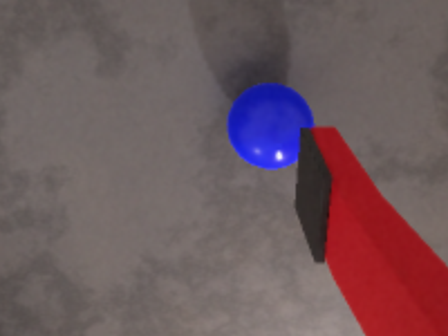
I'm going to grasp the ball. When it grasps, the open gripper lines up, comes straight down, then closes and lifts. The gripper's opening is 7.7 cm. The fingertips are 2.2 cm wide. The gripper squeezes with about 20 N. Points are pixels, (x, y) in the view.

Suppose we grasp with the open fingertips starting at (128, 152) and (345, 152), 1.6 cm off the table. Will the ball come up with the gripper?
Yes.
